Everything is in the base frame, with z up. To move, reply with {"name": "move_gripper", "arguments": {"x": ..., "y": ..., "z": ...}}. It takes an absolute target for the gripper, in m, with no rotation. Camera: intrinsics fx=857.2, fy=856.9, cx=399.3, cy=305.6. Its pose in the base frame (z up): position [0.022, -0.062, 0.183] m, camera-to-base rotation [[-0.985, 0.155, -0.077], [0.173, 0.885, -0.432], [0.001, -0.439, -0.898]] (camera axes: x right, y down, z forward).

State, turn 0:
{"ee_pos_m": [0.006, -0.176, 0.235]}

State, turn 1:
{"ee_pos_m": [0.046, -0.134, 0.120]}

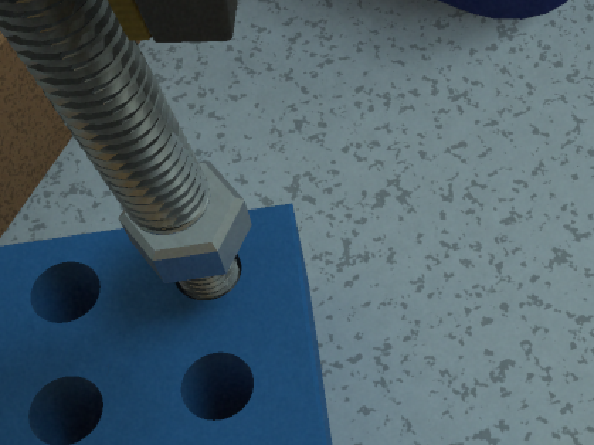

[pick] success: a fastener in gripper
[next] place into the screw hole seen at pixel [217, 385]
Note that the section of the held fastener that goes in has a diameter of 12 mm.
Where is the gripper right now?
[0.046, -0.134, 0.120]
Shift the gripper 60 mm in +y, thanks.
{"name": "move_gripper", "arguments": {"x": 0.046, "y": -0.074, "z": 0.120}}
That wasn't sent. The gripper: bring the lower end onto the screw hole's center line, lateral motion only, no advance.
{"name": "move_gripper", "arguments": {"x": 0.049, "y": -0.124, "z": 0.120}}
